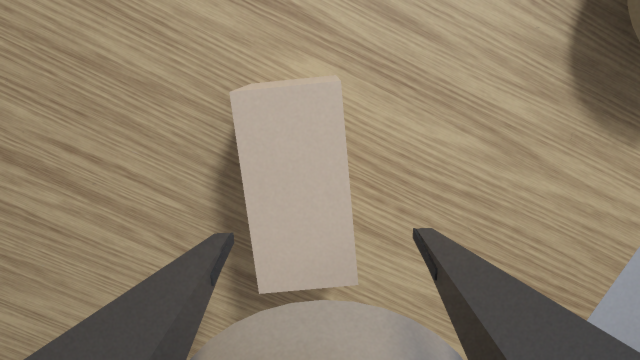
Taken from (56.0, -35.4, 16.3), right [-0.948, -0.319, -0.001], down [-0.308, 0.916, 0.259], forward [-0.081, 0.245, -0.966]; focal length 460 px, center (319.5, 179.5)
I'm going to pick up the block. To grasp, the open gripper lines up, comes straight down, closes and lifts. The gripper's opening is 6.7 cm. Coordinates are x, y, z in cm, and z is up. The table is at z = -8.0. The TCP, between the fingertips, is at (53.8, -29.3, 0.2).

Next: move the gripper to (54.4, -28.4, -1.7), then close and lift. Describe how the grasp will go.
The fingers miss it, and close on air.

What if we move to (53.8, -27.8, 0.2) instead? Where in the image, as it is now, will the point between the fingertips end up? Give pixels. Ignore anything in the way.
(310, 269)

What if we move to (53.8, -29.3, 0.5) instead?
(323, 238)

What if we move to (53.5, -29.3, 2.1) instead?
(331, 259)
